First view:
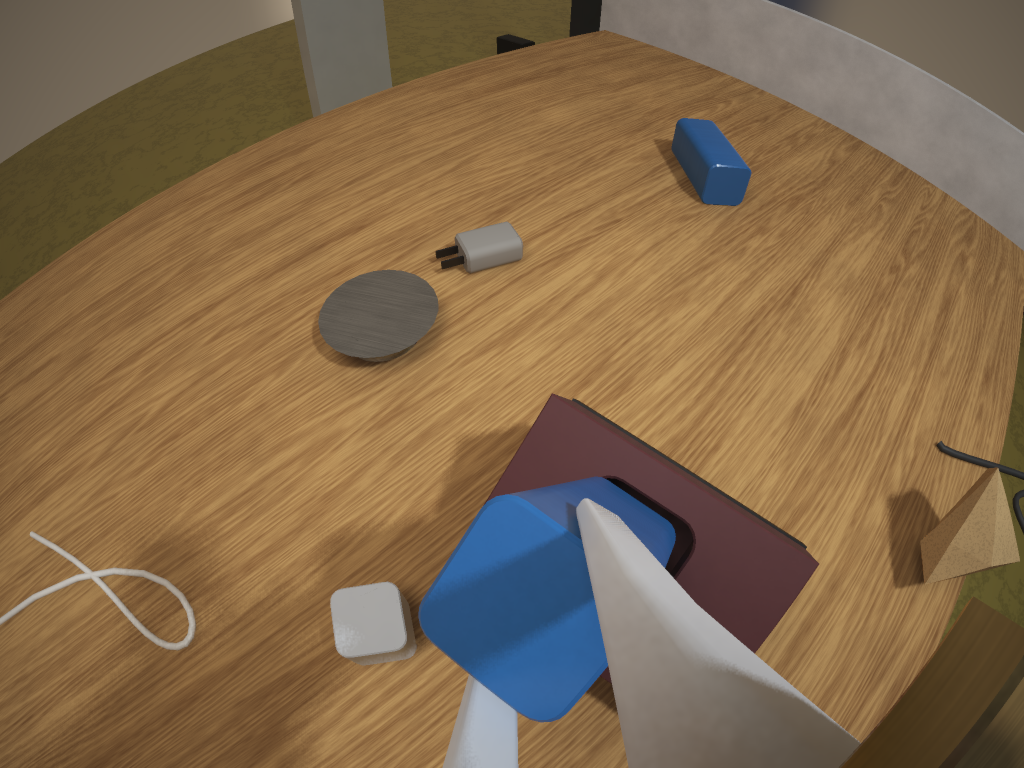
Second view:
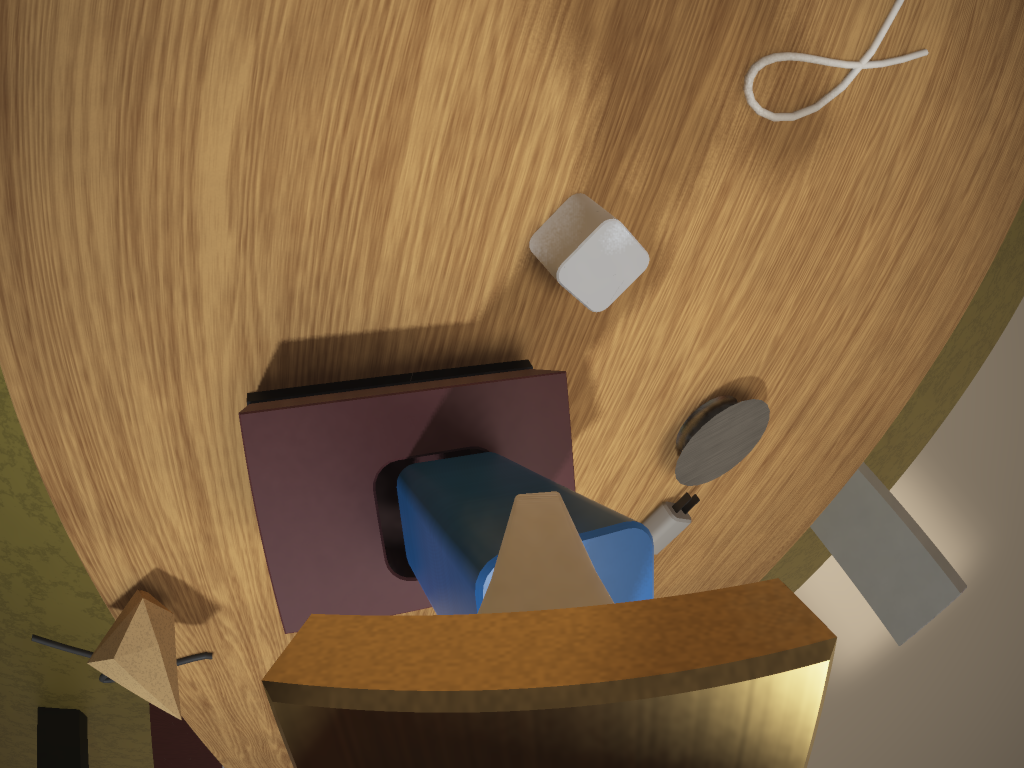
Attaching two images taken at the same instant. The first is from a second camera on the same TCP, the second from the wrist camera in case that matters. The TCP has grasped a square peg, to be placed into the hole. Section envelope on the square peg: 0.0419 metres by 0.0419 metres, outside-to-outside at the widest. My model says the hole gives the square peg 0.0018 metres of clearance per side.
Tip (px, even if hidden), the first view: [606, 545]
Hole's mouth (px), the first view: [618, 551]
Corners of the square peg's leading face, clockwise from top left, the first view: [592, 472], [679, 531], [618, 615], [536, 556]
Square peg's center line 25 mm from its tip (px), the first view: [591, 558]
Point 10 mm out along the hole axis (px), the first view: [613, 556]
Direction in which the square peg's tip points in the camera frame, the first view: [0.35, 0.12, 0.93]
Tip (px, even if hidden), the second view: [456, 512]
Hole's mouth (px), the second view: [442, 515]
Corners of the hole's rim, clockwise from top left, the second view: [372, 464], [494, 445], [506, 558], [391, 583]
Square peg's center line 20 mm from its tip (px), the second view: [473, 528]
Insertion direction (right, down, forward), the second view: [-0.37, -0.05, 0.93]
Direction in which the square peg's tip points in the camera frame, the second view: [-0.37, -0.05, 0.93]
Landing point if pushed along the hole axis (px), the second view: [456, 511]
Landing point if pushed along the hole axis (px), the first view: [606, 544]

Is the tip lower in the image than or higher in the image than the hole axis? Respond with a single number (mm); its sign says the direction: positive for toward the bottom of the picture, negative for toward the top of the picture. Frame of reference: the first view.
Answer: -2.5
